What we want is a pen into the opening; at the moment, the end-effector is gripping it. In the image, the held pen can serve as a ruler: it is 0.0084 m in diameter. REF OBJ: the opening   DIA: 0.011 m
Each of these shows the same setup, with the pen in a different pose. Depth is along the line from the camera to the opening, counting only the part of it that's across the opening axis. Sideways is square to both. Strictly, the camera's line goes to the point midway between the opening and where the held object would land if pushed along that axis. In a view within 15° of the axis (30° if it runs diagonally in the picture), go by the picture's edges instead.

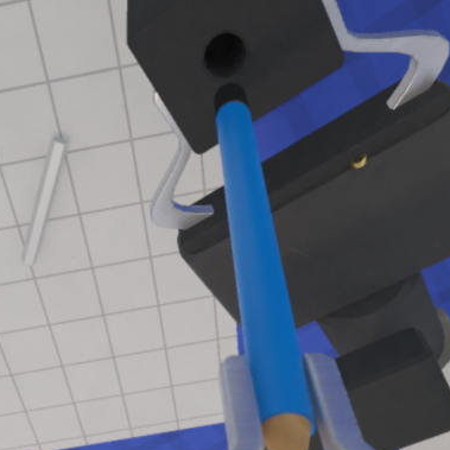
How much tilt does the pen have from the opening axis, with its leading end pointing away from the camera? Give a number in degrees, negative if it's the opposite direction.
-2.8
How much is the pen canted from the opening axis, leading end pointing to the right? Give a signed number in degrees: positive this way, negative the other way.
+3.5

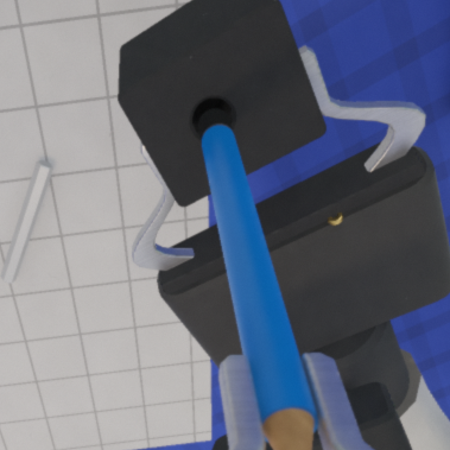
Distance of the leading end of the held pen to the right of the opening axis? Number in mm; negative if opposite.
0.0
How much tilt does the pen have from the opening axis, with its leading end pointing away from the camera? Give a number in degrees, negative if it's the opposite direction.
0.0
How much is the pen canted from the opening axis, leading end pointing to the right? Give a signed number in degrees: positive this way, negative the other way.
0.0

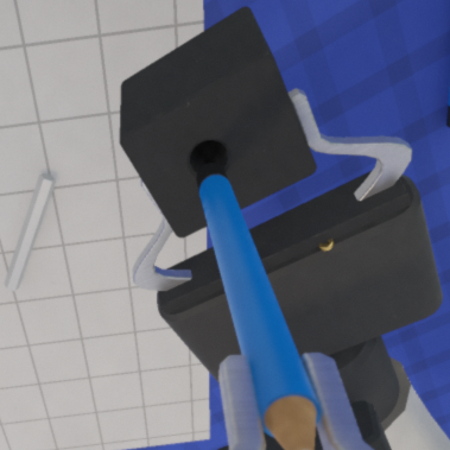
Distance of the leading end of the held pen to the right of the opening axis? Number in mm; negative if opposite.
-0.5
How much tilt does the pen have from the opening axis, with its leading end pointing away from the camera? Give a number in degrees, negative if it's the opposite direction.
+9.8
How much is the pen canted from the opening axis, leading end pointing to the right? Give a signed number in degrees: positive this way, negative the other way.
-2.4

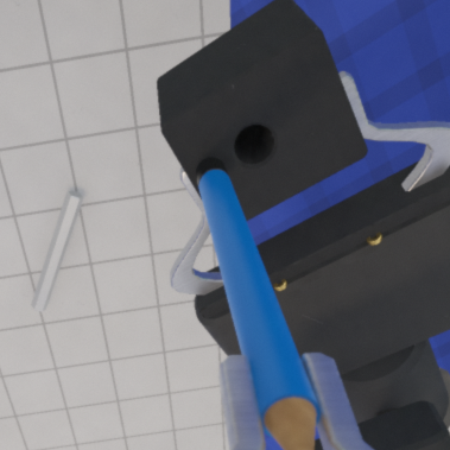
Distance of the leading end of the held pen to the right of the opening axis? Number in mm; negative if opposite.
-13.4
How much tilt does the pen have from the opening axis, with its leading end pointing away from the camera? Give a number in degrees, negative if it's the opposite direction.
+5.1
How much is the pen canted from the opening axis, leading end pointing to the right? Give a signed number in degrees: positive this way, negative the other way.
-2.1

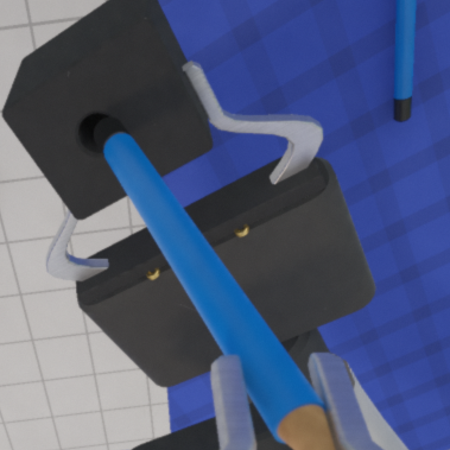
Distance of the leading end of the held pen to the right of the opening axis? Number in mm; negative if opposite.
+2.6
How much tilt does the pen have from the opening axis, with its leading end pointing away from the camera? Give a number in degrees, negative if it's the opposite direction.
+2.2
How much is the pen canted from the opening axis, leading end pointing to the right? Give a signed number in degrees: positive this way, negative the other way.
-15.9

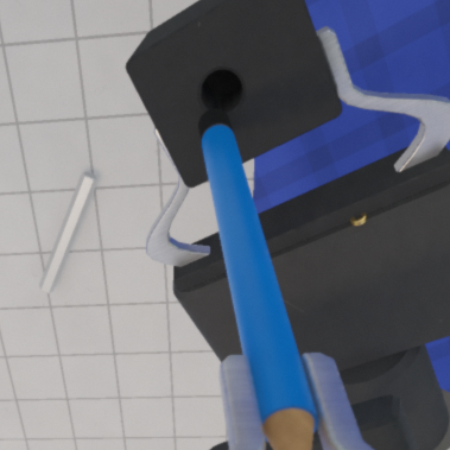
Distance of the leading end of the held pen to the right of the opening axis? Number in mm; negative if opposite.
-1.4
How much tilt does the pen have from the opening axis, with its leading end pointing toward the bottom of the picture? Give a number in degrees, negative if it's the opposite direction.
-5.6
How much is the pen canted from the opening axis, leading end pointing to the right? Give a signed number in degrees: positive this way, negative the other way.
-8.7

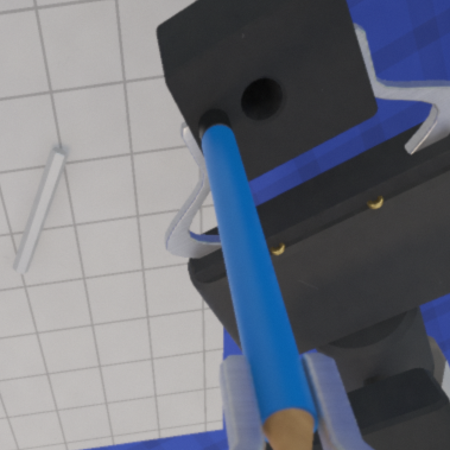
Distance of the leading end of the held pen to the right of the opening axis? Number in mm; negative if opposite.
-13.5
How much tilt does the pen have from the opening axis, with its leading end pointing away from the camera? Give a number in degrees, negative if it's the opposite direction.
+1.6
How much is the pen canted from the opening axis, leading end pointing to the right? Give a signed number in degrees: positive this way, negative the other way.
+1.1

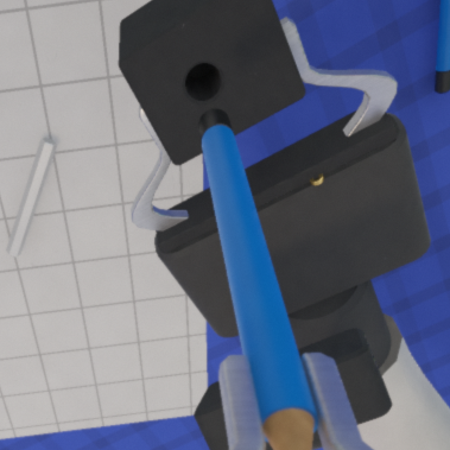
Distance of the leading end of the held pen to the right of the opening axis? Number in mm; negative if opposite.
0.0
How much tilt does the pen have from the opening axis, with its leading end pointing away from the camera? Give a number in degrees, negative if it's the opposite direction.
+0.1
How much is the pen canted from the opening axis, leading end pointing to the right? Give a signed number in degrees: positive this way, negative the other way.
+0.1
